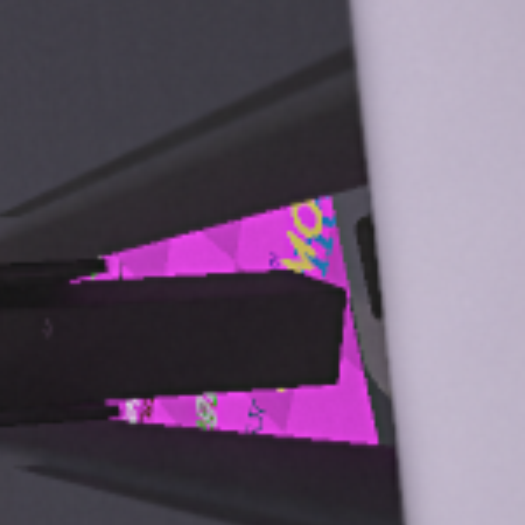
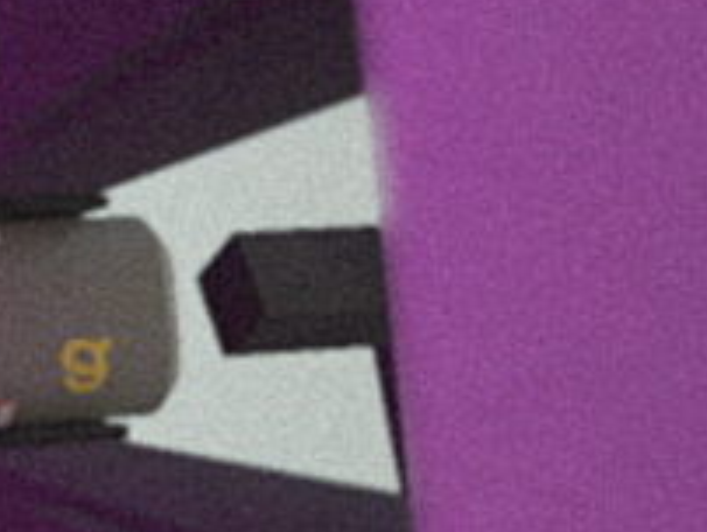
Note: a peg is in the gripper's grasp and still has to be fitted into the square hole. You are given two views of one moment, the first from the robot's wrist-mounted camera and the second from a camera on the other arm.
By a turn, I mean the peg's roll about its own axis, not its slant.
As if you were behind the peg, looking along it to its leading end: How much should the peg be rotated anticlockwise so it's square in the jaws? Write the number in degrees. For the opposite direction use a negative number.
+18

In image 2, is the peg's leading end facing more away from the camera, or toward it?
toward

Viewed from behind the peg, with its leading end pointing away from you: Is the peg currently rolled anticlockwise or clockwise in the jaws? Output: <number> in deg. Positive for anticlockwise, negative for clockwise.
-18
